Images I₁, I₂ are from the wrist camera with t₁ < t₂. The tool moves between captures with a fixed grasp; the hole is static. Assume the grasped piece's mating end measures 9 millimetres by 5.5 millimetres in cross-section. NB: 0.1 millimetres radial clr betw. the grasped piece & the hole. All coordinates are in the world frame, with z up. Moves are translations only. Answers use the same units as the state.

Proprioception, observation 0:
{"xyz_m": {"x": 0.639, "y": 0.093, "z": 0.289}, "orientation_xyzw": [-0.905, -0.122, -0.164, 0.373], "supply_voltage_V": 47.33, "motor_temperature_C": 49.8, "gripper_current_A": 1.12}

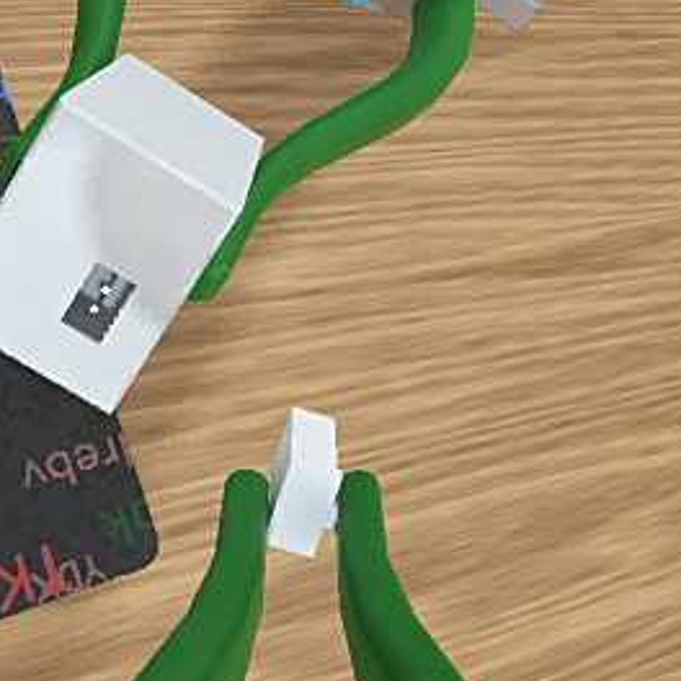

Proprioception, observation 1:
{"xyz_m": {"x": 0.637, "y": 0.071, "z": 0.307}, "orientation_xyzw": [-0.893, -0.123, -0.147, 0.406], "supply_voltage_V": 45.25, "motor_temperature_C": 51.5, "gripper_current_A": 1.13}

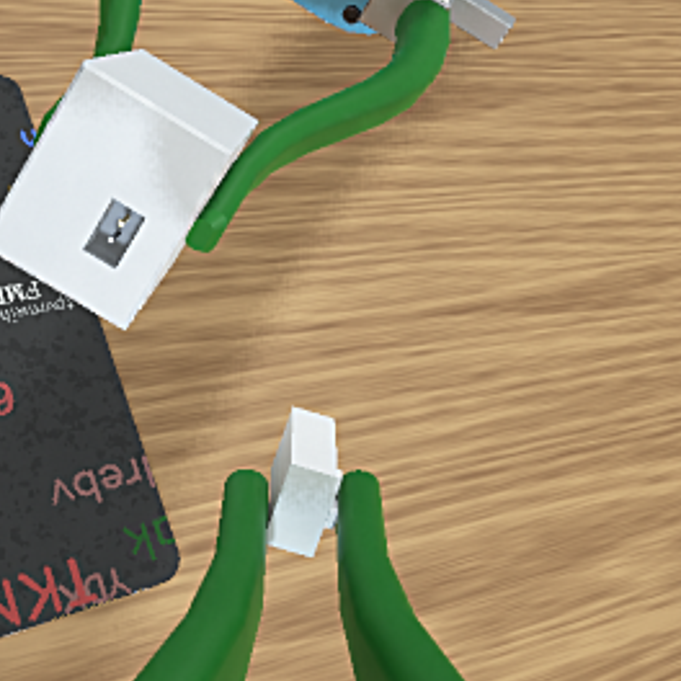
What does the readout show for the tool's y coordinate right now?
0.071 m
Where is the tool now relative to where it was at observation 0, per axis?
{"x": -0.002, "y": -0.022, "z": 0.018}
